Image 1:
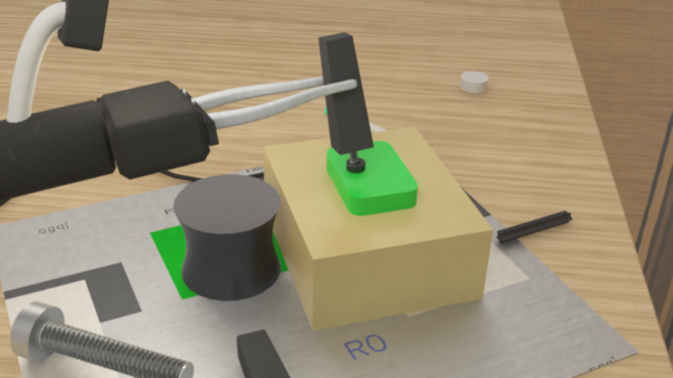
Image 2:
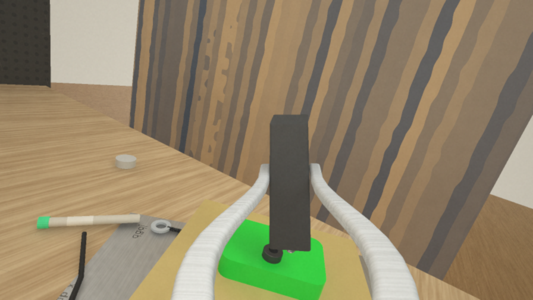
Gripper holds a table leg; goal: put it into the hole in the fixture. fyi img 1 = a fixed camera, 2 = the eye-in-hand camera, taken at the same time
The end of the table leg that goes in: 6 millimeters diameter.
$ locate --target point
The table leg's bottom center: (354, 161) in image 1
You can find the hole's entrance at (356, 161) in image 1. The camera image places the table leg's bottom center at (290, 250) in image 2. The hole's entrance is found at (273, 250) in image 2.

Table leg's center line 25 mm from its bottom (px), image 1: (349, 129)
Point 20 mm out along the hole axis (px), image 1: (356, 138)
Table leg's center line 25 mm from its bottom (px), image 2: (290, 219)
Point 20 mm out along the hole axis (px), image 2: (280, 226)
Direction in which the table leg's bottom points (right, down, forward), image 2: [0.04, 0.93, 0.37]
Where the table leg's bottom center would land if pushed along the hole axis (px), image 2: (288, 258)
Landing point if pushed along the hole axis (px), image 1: (354, 170)
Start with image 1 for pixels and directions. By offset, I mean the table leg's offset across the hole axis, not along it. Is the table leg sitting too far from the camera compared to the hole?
No
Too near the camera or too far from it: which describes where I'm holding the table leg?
Too near the camera.
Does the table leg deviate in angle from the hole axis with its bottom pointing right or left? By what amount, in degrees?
Right, 10 degrees
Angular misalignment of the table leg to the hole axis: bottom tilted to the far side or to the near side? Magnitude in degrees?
Near side, 12 degrees
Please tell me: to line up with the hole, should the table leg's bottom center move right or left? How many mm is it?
Right, 1.1 mm
